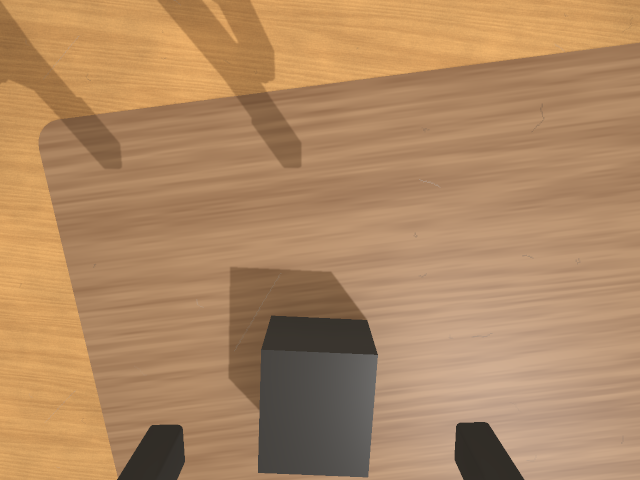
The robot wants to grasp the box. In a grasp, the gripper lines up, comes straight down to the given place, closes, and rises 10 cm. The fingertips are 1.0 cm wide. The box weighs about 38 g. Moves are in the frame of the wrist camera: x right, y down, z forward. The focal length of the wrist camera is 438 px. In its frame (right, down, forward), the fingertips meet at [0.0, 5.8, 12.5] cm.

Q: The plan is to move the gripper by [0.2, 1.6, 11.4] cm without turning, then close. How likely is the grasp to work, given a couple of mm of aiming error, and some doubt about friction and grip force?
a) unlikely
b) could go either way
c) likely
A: c

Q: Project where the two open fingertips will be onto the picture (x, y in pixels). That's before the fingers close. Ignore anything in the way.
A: [252, 376] and [393, 375]

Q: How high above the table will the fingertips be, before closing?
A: 1.1 cm

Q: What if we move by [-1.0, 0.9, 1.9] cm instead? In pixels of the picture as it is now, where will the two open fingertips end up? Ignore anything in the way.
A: [172, 444] and [406, 442]

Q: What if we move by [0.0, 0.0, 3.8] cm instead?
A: [216, 396] and [423, 394]

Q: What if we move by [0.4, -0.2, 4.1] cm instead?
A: [228, 389] and [431, 387]

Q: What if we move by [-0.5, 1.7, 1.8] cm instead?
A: [185, 470] and [422, 468]
